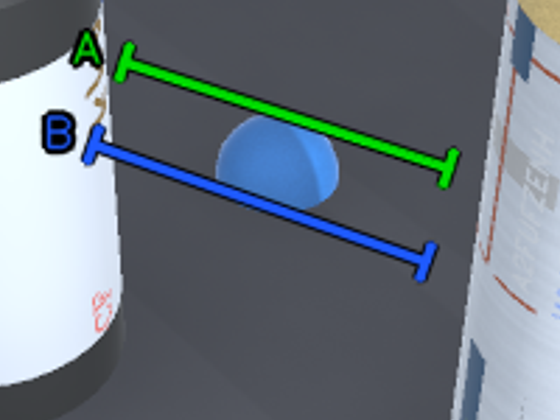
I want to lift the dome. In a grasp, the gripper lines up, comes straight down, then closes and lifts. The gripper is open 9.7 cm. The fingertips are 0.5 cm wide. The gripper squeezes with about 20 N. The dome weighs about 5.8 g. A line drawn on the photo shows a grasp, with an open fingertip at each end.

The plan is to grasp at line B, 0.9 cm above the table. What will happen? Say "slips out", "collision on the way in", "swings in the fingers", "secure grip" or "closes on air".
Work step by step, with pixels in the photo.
Open fingertips: [93, 144] and [425, 261]
Way in: clear.
Between the pads: nothing. They close 0.6 cm to the side of it.
Answer: closes on air
